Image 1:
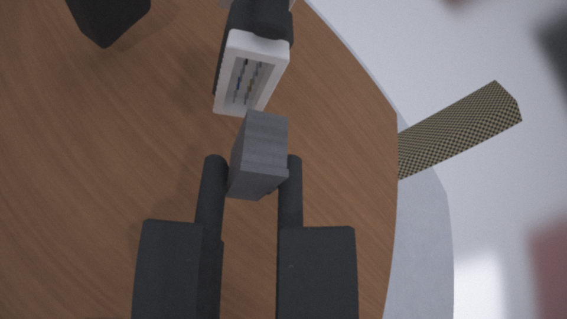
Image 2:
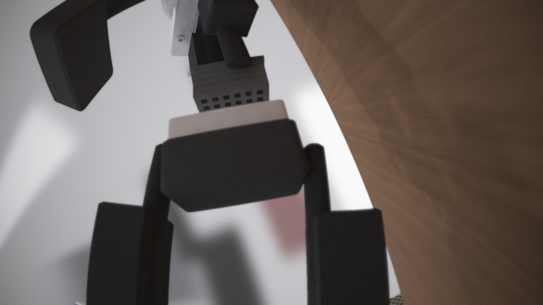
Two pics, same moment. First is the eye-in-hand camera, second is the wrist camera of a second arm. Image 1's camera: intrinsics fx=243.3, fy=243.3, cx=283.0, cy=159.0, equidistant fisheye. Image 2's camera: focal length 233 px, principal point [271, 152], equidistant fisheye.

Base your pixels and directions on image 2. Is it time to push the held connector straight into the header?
Not yet. Swing the held connector's back end 2.5° away from the viewer, pivoting on its leading end. Shift the held connector 2.3 mm to the left and 4.6 mm toward the viewer. Then guide it straight in.
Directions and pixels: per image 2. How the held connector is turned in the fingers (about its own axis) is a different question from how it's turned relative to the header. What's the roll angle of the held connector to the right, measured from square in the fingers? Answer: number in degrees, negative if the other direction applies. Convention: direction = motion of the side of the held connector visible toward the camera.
-21.1
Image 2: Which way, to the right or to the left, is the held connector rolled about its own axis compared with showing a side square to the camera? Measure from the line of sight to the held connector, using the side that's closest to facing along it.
Left
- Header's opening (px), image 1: [245, 90]
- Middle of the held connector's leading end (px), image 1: [255, 135]
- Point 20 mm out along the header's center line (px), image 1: [240, 145]
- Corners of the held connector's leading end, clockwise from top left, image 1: [248, 107], [288, 116], [260, 155], [231, 150]
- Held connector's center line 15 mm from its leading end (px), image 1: [251, 182]
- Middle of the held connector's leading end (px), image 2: [232, 100]
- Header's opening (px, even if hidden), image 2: [228, 125]
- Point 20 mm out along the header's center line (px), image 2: [224, 83]
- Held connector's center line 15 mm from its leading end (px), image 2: [229, 73]
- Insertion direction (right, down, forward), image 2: [0.19, 0.86, -0.47]
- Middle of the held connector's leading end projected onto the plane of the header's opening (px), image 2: [236, 132]
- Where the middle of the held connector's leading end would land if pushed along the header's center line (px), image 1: [257, 96]
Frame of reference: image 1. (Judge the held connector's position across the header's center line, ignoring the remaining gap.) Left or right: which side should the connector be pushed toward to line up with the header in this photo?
left
